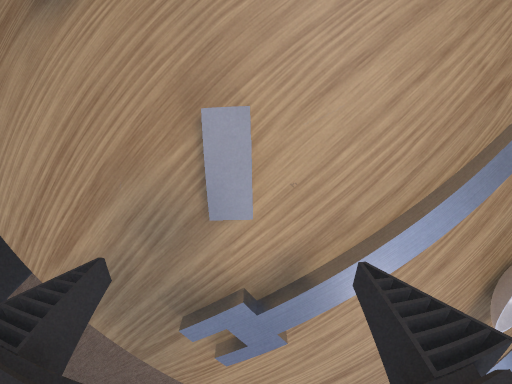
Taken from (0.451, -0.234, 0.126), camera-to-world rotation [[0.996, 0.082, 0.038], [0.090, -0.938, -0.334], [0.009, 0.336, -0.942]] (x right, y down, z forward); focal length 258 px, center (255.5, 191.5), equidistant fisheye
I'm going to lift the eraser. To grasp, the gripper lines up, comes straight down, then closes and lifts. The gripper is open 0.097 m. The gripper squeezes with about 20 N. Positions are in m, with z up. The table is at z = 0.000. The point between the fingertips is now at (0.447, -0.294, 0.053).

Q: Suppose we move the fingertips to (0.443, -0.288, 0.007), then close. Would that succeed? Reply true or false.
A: true
